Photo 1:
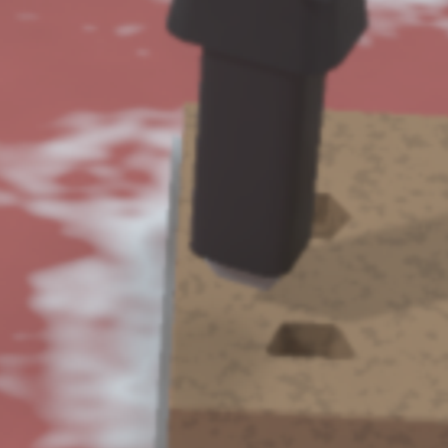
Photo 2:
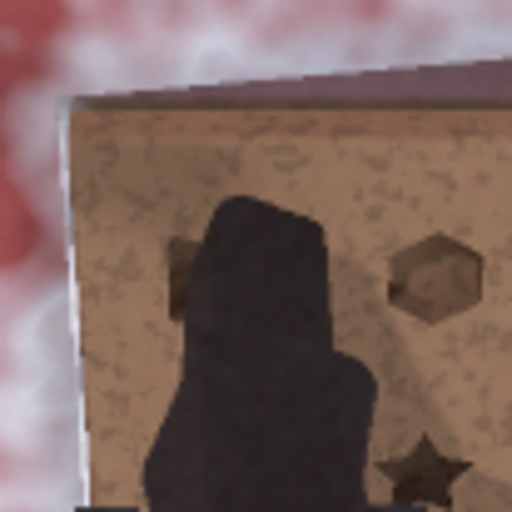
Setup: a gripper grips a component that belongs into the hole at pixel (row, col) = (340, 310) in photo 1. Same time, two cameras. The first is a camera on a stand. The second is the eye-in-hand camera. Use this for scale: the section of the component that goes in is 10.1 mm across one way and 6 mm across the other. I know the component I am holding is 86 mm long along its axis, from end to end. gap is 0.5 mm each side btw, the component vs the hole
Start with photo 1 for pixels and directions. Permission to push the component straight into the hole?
Not yet. Roll the component 22 degrees anticlockwise, as seen from its tail end. Shift the component 8 mm to the right and 6 mm nearer to the camera. Then slide it straight in.
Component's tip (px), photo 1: (248, 274)
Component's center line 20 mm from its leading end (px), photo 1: (258, 140)
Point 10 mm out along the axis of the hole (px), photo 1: (316, 275)
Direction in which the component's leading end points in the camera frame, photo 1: [-0.07, 0.82, 0.57]
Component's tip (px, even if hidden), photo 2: (255, 236)
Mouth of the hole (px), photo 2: (199, 280)
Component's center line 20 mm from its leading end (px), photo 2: (256, 338)
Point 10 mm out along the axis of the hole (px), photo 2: (197, 328)
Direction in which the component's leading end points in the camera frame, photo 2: [0.00, -0.57, 0.82]
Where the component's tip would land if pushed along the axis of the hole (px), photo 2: (255, 215)
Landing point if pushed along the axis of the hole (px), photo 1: (245, 305)
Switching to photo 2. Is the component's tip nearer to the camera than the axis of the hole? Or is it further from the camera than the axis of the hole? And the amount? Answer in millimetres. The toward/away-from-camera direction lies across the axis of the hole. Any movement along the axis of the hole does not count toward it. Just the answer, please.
8 mm nearer
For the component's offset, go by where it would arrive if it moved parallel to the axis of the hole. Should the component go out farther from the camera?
Yes
